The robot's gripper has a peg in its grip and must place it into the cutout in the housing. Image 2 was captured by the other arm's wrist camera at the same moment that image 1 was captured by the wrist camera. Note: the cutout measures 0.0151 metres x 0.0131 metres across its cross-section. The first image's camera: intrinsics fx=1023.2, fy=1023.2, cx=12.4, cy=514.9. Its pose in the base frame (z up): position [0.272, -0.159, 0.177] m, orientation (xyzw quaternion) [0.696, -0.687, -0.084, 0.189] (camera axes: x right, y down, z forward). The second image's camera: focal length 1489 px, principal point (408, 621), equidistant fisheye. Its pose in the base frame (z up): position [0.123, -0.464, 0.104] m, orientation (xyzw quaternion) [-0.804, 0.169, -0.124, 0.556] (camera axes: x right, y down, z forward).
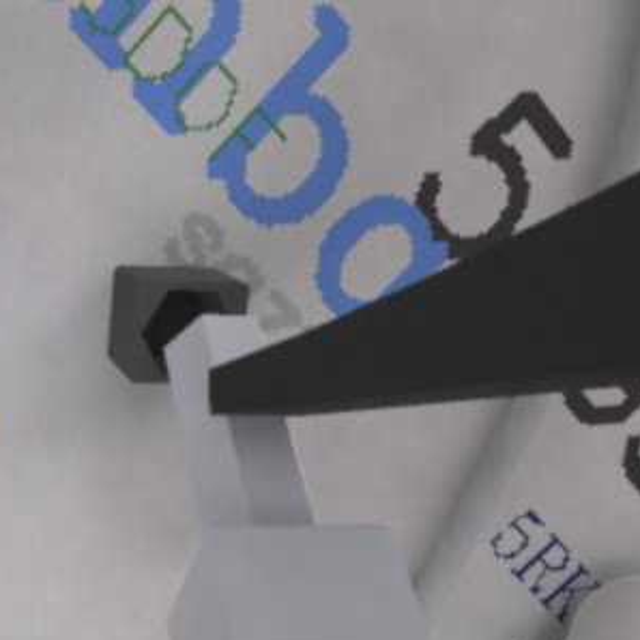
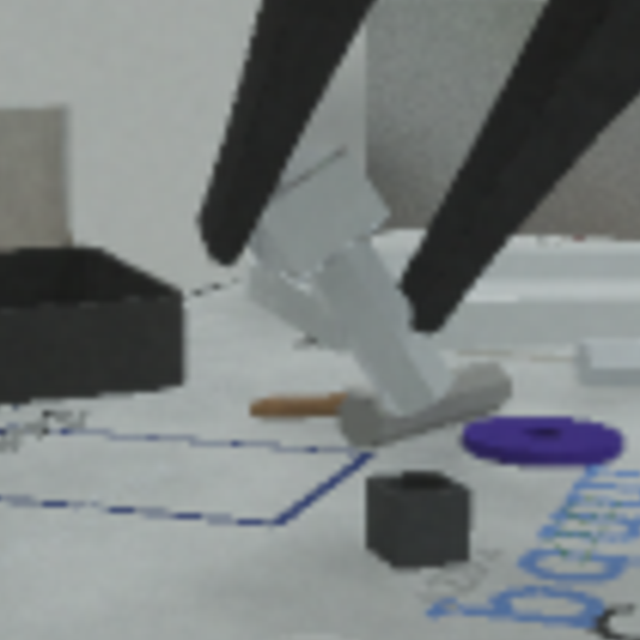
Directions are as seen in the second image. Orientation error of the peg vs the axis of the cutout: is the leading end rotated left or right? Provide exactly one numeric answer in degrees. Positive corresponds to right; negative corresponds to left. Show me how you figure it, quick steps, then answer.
Leading end at (422, 395)
50 mm back along its center line: (286, 182)
If it were straight, that would be at (426, 138)
The difference has a component of 137.7 px left
At about 5.45 px/mm, that's 137.7 / 5.45 = 25.3 mm
Its back end leans asin(25.3 / 50) = 30° that way, so its leading end points right
So: 30

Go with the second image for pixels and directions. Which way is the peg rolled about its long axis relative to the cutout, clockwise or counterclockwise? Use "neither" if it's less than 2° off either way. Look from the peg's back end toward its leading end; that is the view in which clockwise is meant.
neither

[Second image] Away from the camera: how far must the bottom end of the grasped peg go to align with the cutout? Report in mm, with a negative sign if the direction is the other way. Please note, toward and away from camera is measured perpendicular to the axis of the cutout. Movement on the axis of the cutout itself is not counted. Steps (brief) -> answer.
The second image: leading end at (422, 395), cutout at (417, 483)
The first image: leading end at (216, 349), cutout at (188, 333)
Let g be the gap along the axis, d the offset away from the second image's camera, and s the offset to the right in the second image
s ≈ 0.7 mm
In the second image it looks 17.1 mm out along the axis: 0.97 g + 0.26 d = 17.1
In the first image it looks 4.4 mm out along the axis: 0.37 g - 0.92 d - 0.13 s = 4.4
Solving: g = 17.1 mm, d = 2.0 mm
So: -2.0

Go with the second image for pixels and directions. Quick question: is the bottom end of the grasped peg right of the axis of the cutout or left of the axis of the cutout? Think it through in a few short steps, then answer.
Leading end at (422, 395), cutout at (417, 483)
Gap along the axis ≈ 17.2 mm
Pushed straight in, it lands at (421, 480)
Its miss has a component of 3.6 px right
Scale that way ≈ 5.12 px/mm
Offset = 3.6 / 5.12 = 0.7 mm
So: Right

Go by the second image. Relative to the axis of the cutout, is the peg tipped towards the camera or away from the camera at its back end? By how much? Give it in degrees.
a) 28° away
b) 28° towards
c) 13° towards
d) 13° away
c
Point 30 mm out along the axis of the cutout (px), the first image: (260, 385)
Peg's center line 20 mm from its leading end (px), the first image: (245, 465)
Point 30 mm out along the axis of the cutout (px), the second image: (419, 332)
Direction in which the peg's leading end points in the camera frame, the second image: [0.50, 0.73, 0.48]
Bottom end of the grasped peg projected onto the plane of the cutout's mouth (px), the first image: (179, 323)

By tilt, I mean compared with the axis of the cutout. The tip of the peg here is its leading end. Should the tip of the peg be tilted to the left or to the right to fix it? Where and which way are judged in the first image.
The tip should be tilted to the left.

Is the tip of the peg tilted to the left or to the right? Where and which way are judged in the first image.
The tip is tilted to the right.
